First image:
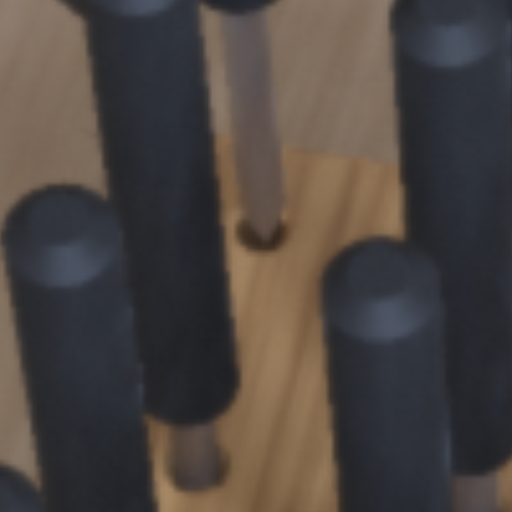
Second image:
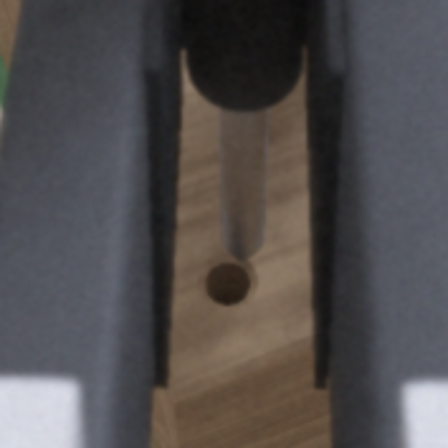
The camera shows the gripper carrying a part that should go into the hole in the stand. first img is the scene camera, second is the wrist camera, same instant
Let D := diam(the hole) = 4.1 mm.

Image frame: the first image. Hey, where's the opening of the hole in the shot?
(260, 225)
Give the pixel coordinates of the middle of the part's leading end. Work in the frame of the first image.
(266, 239)
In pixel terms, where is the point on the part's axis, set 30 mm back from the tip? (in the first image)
(245, 37)
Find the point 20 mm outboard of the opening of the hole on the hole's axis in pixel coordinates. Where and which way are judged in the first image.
(247, 93)
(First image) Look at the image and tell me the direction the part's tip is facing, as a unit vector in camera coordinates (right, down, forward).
[0.06, 0.47, 0.88]
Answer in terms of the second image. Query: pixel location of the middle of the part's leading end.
(242, 260)
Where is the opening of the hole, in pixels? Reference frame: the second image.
(227, 281)
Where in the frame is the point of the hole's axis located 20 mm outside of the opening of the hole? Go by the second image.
(226, 194)
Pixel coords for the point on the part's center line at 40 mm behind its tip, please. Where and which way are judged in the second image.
(244, 56)
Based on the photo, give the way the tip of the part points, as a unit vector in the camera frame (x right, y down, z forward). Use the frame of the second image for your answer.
[-0.01, 0.49, 0.87]
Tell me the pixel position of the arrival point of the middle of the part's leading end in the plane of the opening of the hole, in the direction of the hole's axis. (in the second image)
(242, 264)
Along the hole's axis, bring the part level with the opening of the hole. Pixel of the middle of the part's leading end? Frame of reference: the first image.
(266, 246)
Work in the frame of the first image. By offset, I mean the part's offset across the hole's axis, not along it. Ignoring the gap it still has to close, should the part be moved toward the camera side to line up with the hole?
No
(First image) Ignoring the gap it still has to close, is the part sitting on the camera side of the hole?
Yes
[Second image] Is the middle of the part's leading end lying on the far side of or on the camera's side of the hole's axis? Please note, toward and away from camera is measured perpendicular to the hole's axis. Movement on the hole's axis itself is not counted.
far side
